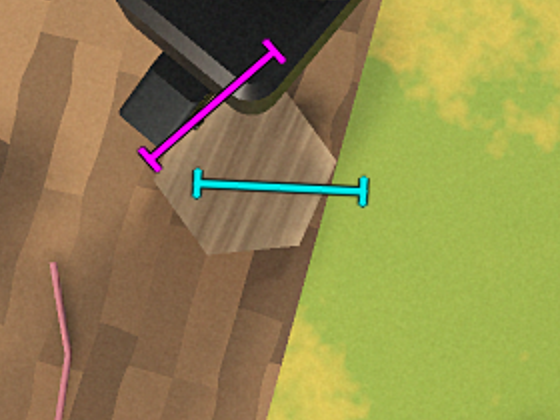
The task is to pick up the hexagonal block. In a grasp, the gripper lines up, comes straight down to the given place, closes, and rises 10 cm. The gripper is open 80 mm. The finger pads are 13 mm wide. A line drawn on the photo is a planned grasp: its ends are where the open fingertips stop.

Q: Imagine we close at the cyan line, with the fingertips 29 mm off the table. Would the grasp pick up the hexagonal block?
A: No
